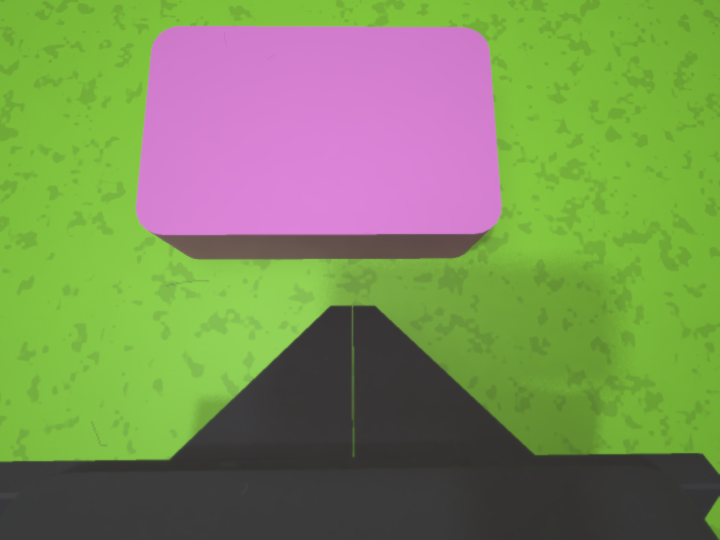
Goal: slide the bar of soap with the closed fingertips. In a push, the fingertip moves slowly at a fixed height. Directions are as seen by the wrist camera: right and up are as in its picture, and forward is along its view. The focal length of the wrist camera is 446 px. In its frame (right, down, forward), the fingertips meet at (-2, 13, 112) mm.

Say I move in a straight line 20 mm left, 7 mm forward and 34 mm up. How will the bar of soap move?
It slides, and turns clockwise by about 15° (seen from above).
